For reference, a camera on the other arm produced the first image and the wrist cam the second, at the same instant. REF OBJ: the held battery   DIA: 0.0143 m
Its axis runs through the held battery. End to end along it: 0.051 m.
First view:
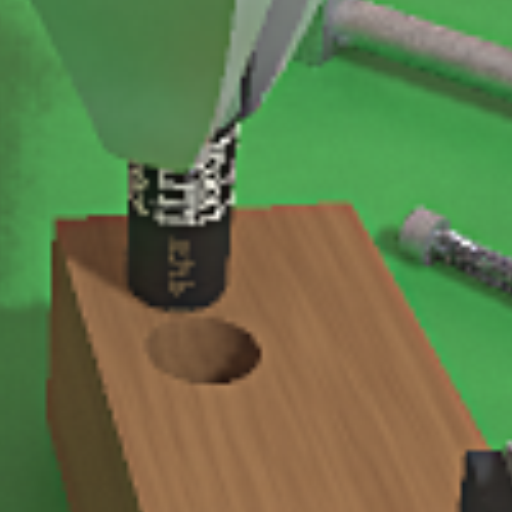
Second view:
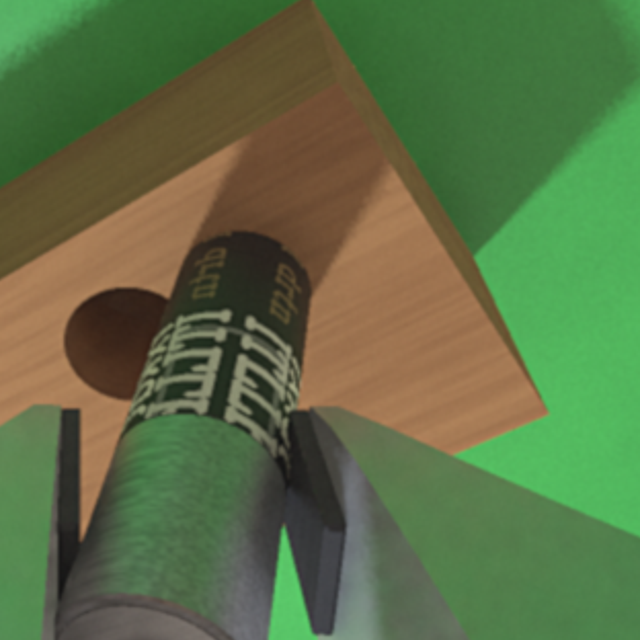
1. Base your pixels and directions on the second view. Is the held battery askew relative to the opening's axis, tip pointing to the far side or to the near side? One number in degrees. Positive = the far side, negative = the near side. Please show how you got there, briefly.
If it were straight, the held battery would be seen about 30° from end-on
It's seen about 32° from end-on
Its rear end leans 32 - 30 = 2° to the far side, so its tip points to the near side
Final answer: -2
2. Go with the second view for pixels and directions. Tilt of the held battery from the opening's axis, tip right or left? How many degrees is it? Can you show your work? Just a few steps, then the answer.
Tip at (243, 287)
30 mm back along its center line: (199, 473)
If it were straight, that would be at (251, 471)
The difference has a component of 51.9 px left
At about 12.44 px/mm, that's 51.9 / 12.44 = 4.2 mm
Its rear end leans asin(4.2 / 30) = 8° that way, so its tip points right
Final answer: 8 degrees right
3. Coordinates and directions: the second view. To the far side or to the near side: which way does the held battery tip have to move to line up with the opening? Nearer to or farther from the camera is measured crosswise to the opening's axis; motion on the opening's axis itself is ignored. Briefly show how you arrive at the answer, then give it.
The second view: tip at (243, 287), opening at (130, 345)
The first view: tip at (176, 280), opening at (203, 349)
Let g be the gap along the axis, d the offset away from the second view's camera, and s the offset to the right in the second view
s ≈ 12.1 mm
In the second view it looks -8.1 mm out along the axis: 0.55 g + 0.83 d - 0.08 s = -8.1
In the first view it looks 9.3 mm out along the axis: 0.81 g - 0.2 d + 0.55 s = 9.3
Solving: g = 1.0 mm, d = -9.2 mm
Final answer: far side
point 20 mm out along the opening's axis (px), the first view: (213, 224)
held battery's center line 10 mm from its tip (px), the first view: (179, 226)
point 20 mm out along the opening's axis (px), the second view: (113, 459)
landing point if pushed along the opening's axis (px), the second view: (243, 282)
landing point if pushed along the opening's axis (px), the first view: (176, 286)
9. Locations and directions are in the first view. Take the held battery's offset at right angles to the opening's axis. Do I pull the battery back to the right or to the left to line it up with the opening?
right
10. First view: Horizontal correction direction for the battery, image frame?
right
